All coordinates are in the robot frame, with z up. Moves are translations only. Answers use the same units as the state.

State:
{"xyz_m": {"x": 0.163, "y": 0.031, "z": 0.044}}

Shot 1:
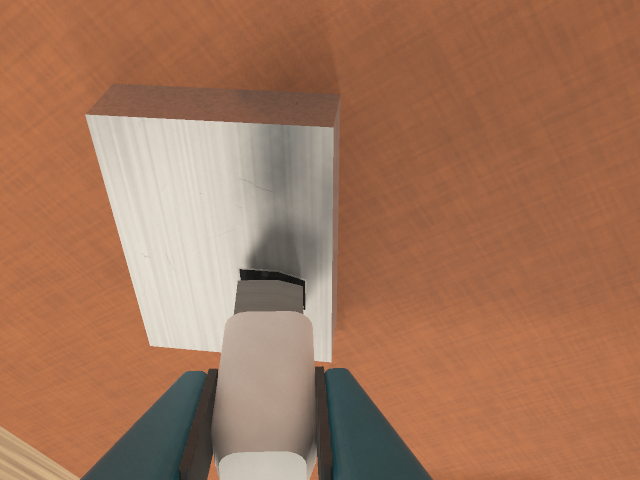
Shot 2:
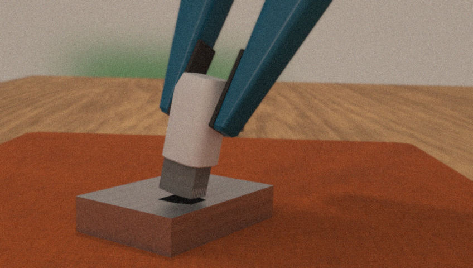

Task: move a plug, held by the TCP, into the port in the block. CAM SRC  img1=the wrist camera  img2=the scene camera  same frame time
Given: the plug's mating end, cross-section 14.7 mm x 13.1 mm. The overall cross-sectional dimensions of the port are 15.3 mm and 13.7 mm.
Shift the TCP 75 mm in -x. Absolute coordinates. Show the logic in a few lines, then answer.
Now at {"x": 0.163, "y": 0.031, "z": 0.044}
Move by {"x": -0.075, "y": 0.000, "z": 0.000}
x: 0.163 - 0.075 = 0.088
y: 0.031 + 0.000 = 0.031
z: 0.044 + 0.000 = 0.044
Answer: {"x": 0.088, "y": 0.031, "z": 0.044}
